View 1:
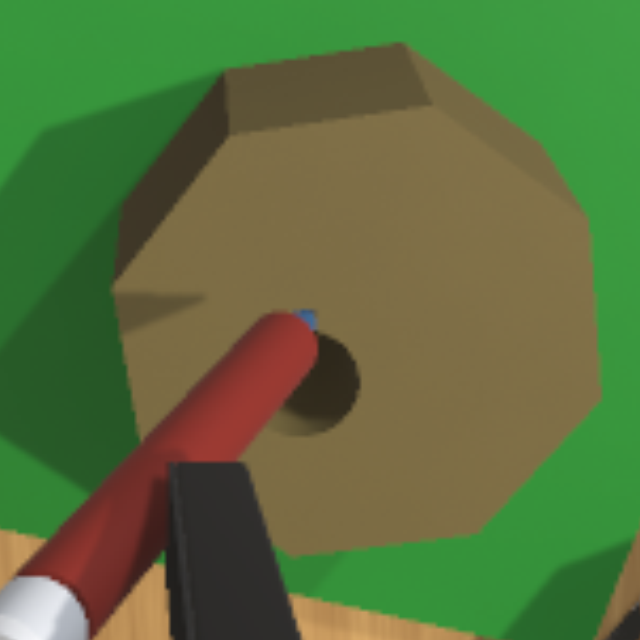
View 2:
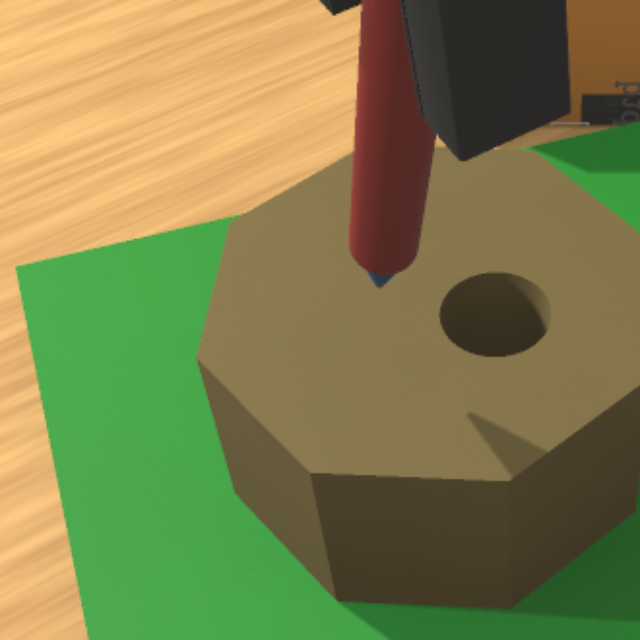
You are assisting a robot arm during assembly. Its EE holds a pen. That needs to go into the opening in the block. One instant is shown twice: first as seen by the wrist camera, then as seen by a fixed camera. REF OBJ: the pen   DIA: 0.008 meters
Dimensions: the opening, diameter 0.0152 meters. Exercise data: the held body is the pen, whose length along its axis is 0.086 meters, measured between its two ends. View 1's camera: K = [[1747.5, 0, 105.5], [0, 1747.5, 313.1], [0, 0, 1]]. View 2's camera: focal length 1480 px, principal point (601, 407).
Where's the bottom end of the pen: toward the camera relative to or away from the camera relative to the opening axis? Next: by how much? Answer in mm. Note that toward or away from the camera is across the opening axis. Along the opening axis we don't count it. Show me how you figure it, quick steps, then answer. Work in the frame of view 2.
View 2: leading end at (379, 285), opening at (495, 313)
View 1: leading end at (312, 311), opening at (300, 383)
Let g be the gap along the axis, d the offset away from view 2's camera, and s the offset to the right in view 2
s ≈ -14.6 mm
In view 2 it looks 3.8 mm out along the axis: 0.65 g + 0.76 d + 0.04 s = 3.8
In view 1 it looks 2.5 mm across the axis (right is positive): 0.81 d - 0.59 s = 2.5
Solving: g = 15.6 mm, d = -7.5 mm
Answer: toward, 7.5 mm

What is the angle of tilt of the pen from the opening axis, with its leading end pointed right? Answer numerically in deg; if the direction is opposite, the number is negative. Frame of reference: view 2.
-6

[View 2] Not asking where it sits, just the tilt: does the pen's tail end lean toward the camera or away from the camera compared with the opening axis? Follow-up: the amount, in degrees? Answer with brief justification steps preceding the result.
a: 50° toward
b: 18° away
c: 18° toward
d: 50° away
If it were straight, the pen would be seen about 42° from end-on
It's seen about 24° from end-on
Its tail end leans 42 - 24 = 18° toward the camera, so its leading end points away from the camera
Answer: c

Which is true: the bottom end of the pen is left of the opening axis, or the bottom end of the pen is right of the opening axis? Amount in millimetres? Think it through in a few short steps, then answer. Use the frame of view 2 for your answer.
Leading end at (379, 285), opening at (495, 313)
Gap along the axis ≈ 15.6 mm
Pushed straight in, it lands at (389, 365)
Its miss has a component of 110.1 px left
Scale that way ≈ 7.53 px/mm
Offset = 110.1 / 7.53 = 14.6 mm
Answer: left, 14.6 mm

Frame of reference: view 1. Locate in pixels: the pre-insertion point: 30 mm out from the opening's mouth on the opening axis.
(315, 495)

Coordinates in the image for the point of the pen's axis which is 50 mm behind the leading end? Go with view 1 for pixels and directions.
(164, 480)

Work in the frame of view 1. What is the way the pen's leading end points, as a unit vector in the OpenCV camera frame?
[0.38, -0.31, 0.87]

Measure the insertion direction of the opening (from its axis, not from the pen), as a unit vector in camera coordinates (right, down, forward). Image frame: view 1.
[0.05, -0.38, 0.92]

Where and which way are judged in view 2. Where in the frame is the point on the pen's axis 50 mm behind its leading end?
(402, 66)

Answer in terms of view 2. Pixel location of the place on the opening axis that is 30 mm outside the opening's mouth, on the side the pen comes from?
(491, 149)

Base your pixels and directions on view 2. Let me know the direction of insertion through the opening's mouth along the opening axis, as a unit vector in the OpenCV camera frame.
[-0.04, 0.60, 0.80]

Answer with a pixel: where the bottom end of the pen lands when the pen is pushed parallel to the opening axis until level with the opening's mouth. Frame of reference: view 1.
(304, 264)

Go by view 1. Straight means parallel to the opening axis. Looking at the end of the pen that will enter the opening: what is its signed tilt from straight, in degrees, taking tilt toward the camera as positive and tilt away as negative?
-6°

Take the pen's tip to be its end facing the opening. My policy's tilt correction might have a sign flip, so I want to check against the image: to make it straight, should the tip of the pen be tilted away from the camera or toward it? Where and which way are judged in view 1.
The tip should be tilted toward the camera.
